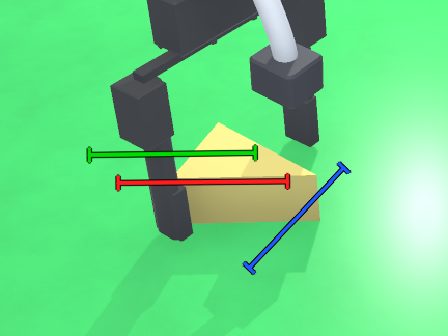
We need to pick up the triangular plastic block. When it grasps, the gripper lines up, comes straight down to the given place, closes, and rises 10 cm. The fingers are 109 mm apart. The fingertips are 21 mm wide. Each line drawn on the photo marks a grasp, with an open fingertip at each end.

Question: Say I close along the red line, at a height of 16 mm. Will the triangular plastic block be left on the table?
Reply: Yes
